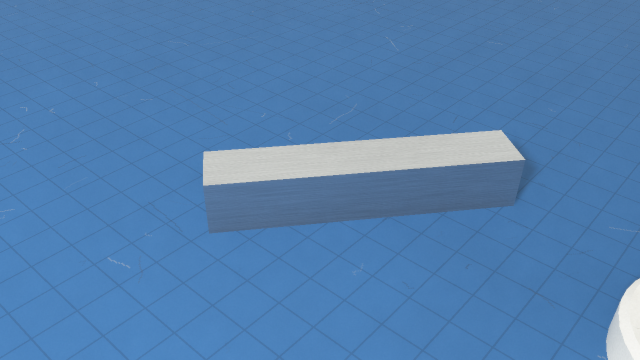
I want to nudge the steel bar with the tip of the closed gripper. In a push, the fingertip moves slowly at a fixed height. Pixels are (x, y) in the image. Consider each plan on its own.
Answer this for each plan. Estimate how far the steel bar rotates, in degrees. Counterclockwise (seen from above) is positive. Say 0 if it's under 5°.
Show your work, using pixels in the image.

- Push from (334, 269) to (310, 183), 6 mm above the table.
Center of mass: (362, 179)
Looking along the push, its line passes 26 mm left of the center of mass.
Pushing on the left turns it clockwise.
Answer: -26

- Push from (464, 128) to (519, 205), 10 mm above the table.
Center of mass: (362, 179)
Looking along the push, its line passes 77 mm left of the center of mass.
Pushing on the left turns it clockwise.
Answer: -27

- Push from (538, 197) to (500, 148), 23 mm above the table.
Center of mass: (362, 179)
Looking along the push, its line passes 79 mm right of the center of mass.
Pushing on the right turns it counterclockwise.
Answer: 16
